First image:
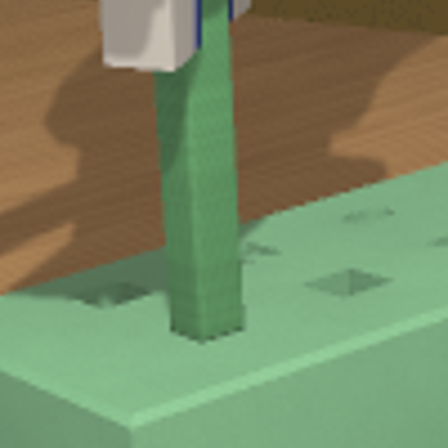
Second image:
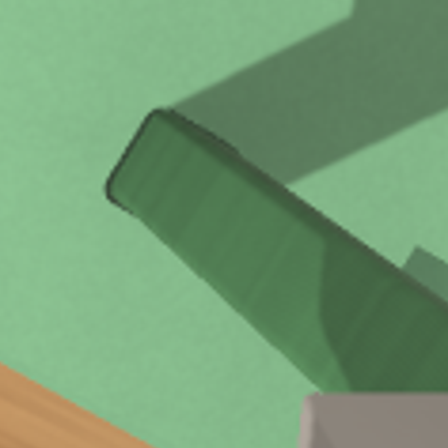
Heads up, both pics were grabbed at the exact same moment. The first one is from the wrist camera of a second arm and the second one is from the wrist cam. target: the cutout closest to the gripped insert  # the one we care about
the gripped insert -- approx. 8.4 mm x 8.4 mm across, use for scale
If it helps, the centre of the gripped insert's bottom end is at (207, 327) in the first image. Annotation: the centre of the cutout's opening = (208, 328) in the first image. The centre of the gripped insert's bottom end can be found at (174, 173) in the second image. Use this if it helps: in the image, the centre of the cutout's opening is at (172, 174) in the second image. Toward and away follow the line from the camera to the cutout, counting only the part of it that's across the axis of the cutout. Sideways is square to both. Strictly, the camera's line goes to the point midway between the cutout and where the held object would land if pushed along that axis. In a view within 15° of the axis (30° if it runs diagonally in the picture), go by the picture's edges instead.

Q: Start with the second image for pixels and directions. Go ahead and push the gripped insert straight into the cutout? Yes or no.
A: Yes. It's lined up and straight, so slide it straight in.
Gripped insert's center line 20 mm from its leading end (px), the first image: (199, 194)
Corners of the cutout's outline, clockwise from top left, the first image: (165, 329), (213, 314), (250, 326), (202, 342)
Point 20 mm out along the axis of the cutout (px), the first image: (200, 195)
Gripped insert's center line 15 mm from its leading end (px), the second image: (278, 258)
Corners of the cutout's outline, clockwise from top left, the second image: (156, 101), (245, 153), (187, 245), (98, 194)
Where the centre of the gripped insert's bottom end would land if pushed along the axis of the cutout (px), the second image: (173, 172)
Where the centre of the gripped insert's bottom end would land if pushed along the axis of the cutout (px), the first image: (207, 328)
